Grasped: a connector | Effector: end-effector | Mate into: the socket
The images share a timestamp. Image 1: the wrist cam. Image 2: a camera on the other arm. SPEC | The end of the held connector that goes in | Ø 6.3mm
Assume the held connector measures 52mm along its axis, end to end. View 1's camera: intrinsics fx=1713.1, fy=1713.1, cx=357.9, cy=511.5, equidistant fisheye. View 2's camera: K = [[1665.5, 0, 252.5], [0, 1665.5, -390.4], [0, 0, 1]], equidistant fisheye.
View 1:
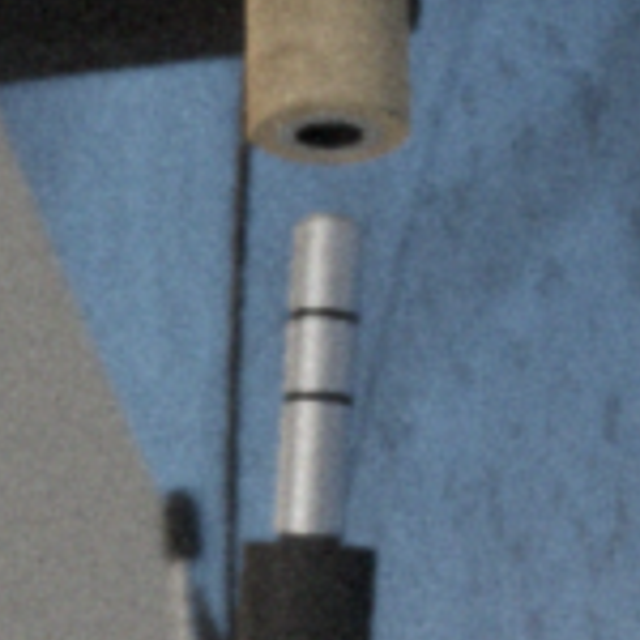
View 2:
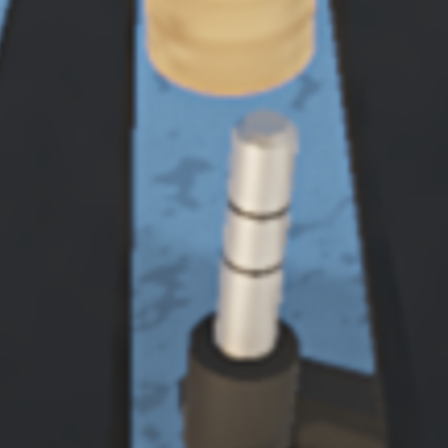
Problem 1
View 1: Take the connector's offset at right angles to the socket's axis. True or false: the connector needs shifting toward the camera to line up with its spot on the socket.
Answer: False
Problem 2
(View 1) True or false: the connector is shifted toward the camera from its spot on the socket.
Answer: True
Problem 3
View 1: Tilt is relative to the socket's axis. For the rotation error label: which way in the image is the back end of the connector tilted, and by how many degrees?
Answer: Left, 5°
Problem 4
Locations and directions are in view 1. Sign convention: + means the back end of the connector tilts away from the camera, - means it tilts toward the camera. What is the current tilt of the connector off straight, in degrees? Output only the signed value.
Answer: +5
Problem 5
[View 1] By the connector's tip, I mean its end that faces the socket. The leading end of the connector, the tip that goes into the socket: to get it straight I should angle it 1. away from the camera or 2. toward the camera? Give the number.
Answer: 1
